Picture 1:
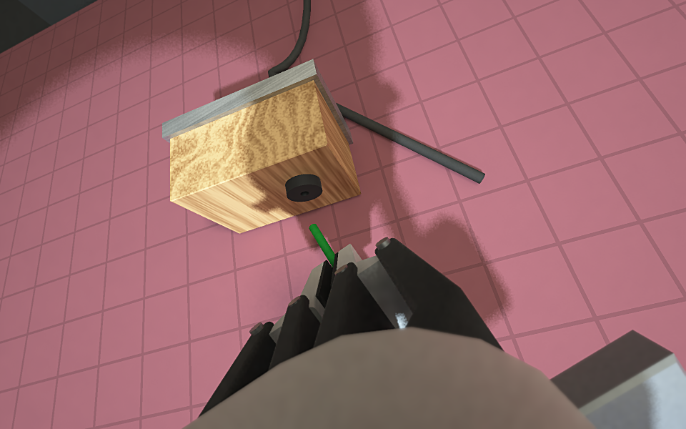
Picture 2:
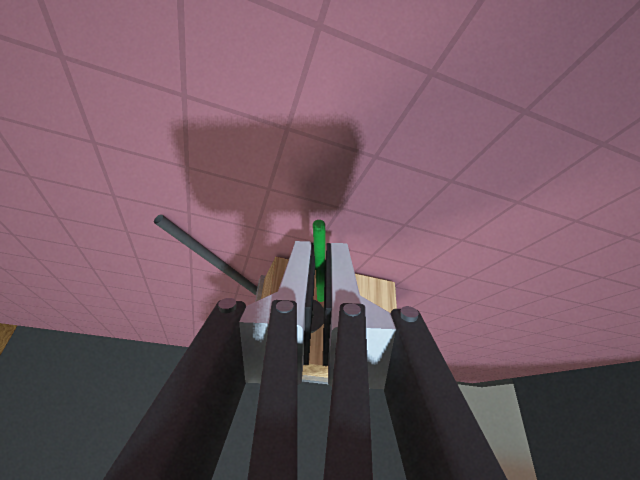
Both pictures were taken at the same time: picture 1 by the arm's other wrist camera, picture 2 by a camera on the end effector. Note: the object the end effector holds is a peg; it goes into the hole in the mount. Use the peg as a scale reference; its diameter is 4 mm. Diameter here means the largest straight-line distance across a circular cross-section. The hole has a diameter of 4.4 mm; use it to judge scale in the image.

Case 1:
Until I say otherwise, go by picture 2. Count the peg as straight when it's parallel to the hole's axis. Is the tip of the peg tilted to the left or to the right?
The tip is tilted to the right.

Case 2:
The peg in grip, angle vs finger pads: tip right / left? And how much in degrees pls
1.9° right

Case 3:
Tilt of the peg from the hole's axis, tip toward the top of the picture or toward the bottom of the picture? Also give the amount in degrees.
1.1° down

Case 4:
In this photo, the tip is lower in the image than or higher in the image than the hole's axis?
Higher

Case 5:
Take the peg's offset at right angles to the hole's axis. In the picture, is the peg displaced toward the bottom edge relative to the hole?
No
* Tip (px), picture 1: (312, 225)
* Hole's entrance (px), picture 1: (304, 193)
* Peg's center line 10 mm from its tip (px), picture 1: (322, 242)
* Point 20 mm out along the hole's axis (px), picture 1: (311, 232)
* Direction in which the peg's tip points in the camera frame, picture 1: [-0.50, -0.74, 0.45]
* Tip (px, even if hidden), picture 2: (321, 298)
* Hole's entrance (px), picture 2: (309, 314)
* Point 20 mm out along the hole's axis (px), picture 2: (323, 302)
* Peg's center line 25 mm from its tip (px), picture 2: (320, 276)
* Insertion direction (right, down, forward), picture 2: [-0.33, 0.48, 0.81]
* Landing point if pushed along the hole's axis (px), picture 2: (311, 307)
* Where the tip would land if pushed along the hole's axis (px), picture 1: (306, 196)

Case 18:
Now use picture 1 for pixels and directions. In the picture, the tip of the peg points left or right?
left
